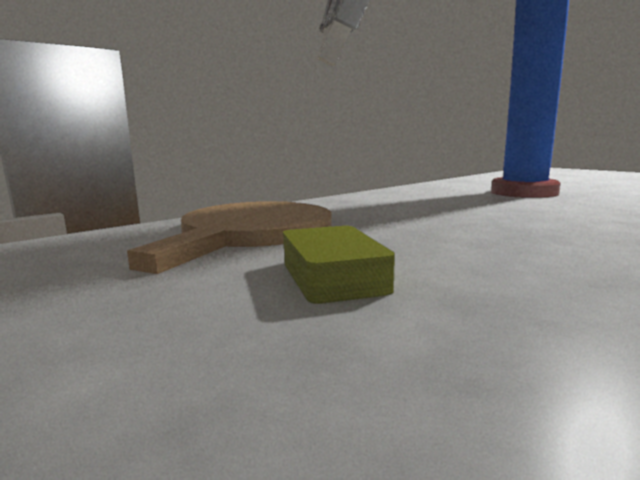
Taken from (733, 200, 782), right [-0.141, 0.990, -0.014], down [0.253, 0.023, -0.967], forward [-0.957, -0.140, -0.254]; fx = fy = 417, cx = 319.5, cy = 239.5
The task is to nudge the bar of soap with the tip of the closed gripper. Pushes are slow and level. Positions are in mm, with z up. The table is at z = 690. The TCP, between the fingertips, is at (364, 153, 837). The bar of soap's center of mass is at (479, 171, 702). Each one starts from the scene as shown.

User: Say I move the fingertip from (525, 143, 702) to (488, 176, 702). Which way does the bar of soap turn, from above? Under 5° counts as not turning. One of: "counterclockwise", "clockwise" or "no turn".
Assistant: counterclockwise

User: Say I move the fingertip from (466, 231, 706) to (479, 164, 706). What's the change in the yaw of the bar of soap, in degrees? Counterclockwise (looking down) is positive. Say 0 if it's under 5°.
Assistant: 0

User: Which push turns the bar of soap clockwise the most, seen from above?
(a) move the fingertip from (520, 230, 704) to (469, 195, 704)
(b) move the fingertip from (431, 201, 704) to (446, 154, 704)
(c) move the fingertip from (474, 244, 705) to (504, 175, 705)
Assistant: (c)

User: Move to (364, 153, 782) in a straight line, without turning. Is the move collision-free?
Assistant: Yes

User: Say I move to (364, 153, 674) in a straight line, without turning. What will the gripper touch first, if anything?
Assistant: The paddle

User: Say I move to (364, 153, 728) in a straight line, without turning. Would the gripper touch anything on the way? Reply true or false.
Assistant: false
